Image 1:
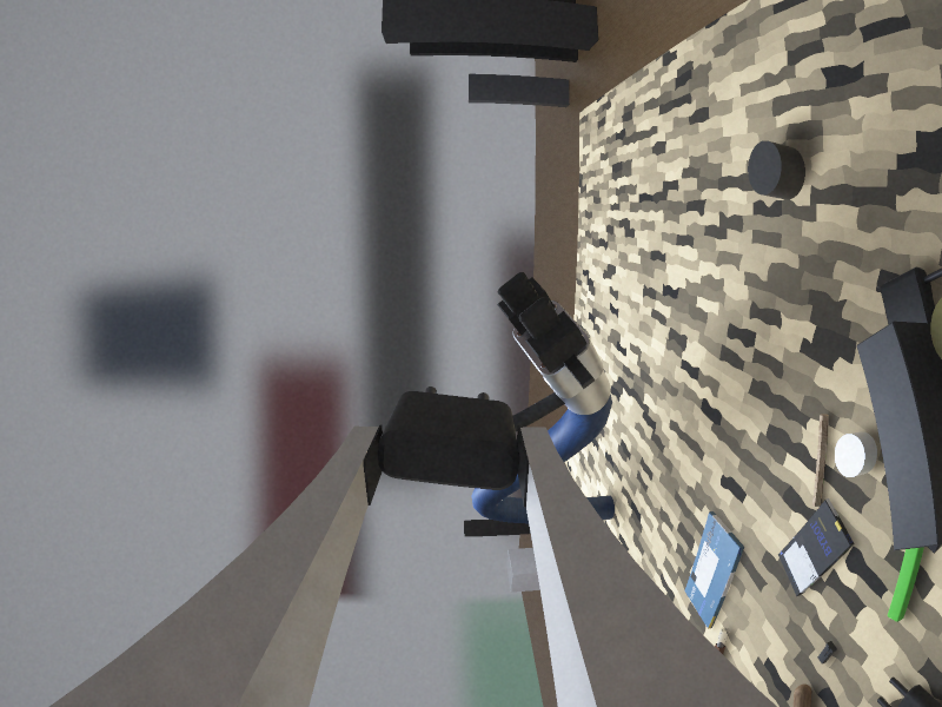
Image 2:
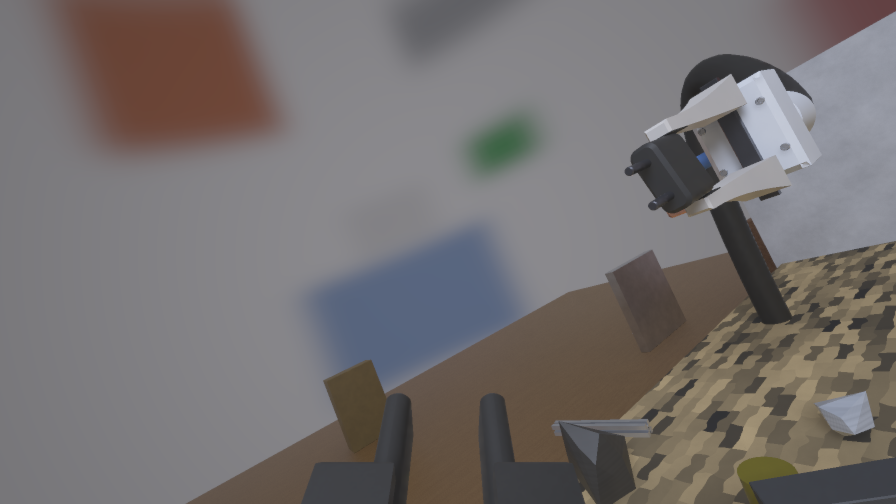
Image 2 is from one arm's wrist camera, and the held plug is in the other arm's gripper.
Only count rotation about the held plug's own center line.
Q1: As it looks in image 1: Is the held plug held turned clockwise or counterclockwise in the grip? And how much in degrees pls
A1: Clockwise, 7°
